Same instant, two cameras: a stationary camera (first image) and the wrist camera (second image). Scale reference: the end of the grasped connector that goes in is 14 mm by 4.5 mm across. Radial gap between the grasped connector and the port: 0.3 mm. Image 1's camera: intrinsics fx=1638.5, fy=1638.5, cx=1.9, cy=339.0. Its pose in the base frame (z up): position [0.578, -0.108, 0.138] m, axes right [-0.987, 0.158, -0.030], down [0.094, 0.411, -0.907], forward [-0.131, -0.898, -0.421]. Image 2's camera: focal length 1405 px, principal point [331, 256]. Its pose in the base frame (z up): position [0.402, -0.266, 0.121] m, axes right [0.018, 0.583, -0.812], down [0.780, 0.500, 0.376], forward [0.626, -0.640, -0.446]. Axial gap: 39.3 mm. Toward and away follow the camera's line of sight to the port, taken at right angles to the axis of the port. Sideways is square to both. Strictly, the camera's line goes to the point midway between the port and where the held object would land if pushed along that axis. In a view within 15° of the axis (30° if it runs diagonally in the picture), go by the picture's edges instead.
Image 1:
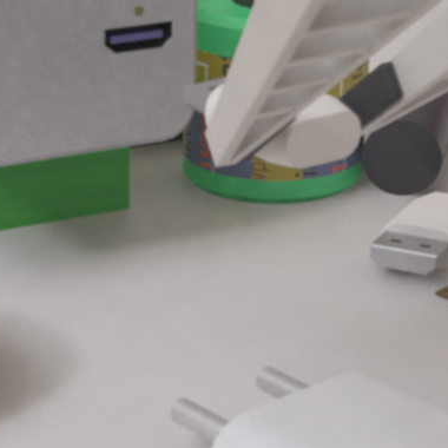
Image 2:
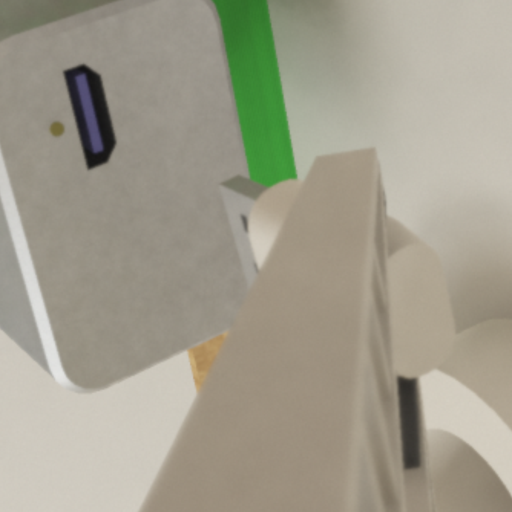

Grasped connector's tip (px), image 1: [217, 91]
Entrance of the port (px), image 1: [138, 37]
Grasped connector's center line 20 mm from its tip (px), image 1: [282, 120]
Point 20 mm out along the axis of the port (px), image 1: [185, 62]
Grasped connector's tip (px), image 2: [249, 230]
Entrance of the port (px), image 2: [92, 115]
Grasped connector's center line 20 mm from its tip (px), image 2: [348, 278]
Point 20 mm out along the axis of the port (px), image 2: [163, 155]
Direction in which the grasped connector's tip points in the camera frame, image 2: [-0.55, -0.26, 0.79]
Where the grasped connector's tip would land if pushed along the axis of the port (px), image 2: [98, 141]
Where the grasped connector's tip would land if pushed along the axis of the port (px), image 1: [120, 39]

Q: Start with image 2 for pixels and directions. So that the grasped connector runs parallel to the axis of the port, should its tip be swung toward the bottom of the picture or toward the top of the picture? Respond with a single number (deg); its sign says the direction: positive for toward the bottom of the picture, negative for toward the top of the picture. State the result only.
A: -3

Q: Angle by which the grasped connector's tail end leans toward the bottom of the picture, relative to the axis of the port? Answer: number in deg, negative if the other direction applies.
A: -3

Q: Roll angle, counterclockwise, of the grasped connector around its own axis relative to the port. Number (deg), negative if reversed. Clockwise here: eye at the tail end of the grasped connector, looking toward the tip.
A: +3

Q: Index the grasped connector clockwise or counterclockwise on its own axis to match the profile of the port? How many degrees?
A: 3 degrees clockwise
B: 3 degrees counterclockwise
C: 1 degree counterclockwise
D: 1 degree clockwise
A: A

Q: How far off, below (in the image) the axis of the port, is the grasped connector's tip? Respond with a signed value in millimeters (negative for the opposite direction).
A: +2.6

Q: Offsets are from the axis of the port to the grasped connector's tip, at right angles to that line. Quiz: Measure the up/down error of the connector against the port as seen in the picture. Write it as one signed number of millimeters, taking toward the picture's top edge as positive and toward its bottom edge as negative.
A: -2.6 mm

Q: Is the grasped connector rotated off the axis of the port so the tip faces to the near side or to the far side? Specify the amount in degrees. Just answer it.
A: 3 degrees to the far side

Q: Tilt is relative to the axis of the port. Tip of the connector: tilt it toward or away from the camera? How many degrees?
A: Toward, 3°

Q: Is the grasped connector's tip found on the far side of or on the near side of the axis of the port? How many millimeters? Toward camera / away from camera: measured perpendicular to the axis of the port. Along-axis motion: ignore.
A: 2.7 mm to the far side

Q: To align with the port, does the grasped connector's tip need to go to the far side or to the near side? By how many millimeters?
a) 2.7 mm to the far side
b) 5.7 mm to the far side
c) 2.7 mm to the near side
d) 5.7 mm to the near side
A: c
